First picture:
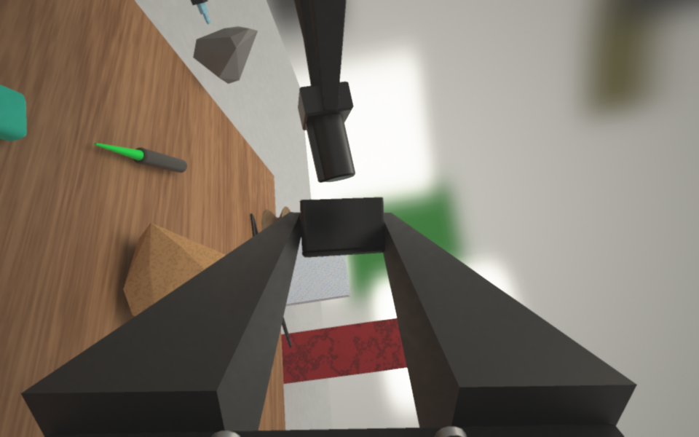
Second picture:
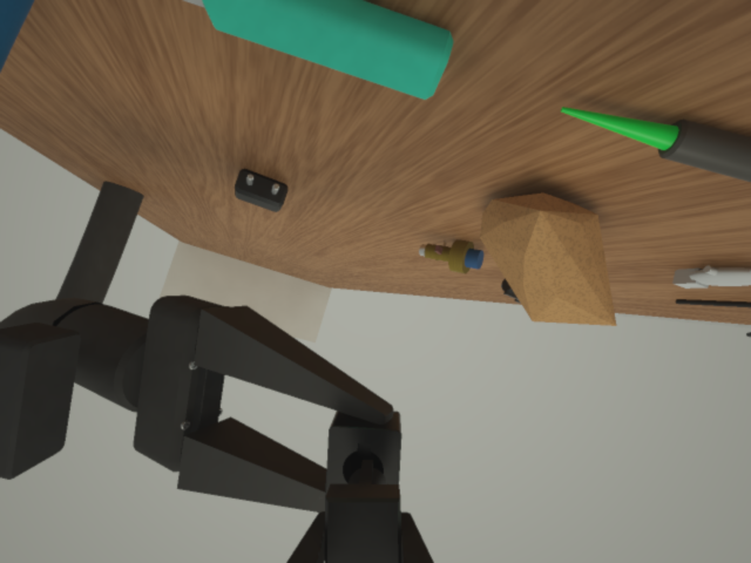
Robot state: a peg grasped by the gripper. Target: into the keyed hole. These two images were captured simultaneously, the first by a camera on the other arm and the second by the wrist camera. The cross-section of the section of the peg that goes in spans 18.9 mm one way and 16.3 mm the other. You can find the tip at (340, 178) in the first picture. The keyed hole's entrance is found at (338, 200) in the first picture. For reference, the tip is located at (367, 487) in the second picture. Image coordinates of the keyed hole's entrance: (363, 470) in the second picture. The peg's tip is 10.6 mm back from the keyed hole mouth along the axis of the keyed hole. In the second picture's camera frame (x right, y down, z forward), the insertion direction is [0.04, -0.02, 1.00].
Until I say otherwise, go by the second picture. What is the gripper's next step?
Tilt the peg's back end 10° away from the camera, pivoting on its tip. Turn it 3° clockwise, as seen from its back end. Move the peg 2.9 mm left and 1.2 mm toward the camera. Then push it straight in.
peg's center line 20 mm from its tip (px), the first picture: (331, 138)
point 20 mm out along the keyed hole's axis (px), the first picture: (337, 158)
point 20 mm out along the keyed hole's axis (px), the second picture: (359, 496)
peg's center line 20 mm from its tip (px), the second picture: (365, 508)
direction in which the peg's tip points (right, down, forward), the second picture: [0.02, 0.15, 0.99]
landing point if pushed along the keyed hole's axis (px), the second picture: (369, 474)
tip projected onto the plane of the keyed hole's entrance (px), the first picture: (341, 200)
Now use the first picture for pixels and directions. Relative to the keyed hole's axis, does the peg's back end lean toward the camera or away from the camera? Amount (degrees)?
0°
